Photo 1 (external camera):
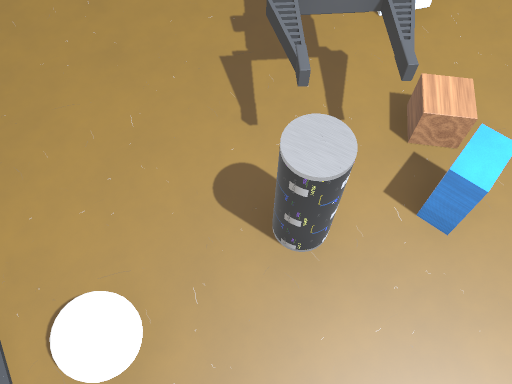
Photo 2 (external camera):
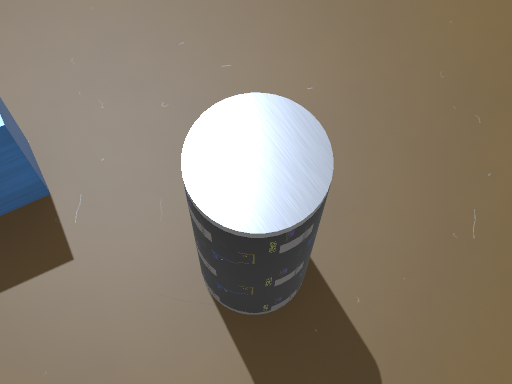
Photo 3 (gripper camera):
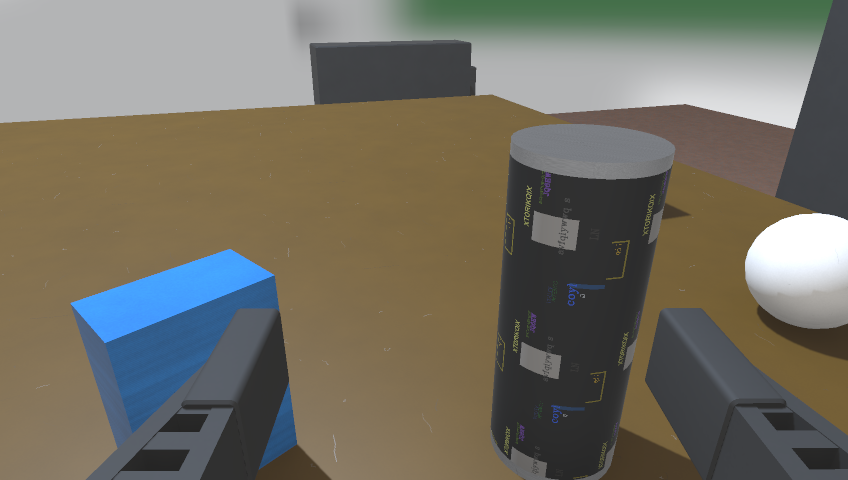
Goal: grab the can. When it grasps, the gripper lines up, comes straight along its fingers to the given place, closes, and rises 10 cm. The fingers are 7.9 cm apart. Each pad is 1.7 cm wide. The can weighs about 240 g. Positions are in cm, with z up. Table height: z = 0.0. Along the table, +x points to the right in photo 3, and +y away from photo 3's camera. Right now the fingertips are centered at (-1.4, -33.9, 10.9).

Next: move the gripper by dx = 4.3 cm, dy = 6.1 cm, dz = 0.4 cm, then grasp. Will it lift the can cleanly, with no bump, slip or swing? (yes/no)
no

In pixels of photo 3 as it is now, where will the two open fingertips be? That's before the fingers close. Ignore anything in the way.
(464, 221) and (712, 221)

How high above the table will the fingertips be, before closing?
11.3 cm
